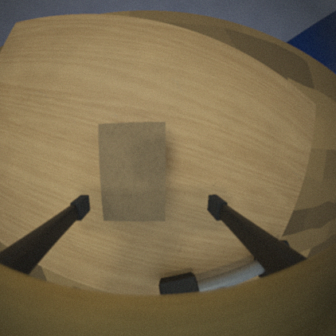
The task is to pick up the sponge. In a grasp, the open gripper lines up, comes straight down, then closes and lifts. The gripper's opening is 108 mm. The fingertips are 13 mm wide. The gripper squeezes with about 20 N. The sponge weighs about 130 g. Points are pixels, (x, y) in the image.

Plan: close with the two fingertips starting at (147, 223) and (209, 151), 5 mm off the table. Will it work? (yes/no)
no
